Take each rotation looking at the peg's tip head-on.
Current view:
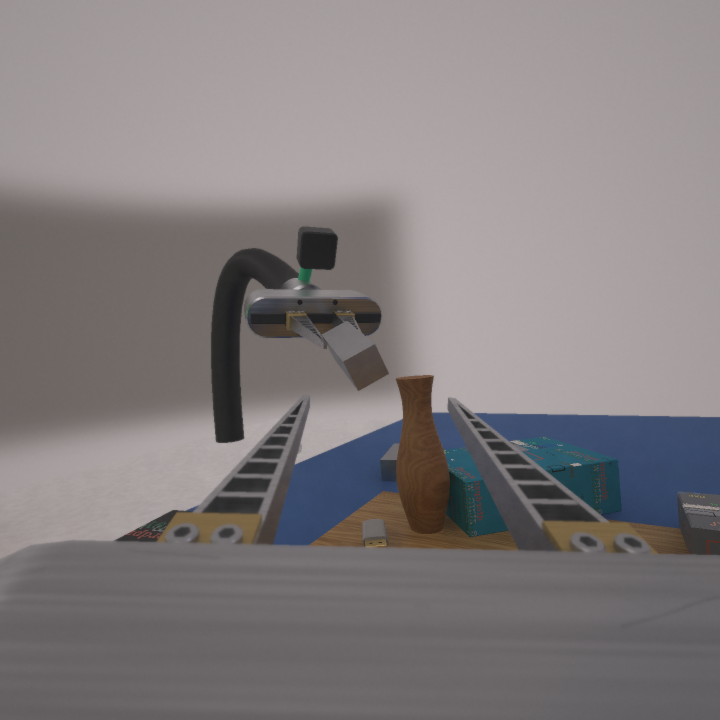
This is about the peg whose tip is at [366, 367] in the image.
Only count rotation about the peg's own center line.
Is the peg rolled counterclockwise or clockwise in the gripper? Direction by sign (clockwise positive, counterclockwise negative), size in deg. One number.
-28
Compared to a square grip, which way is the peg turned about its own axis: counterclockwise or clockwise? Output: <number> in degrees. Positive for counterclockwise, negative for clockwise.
28
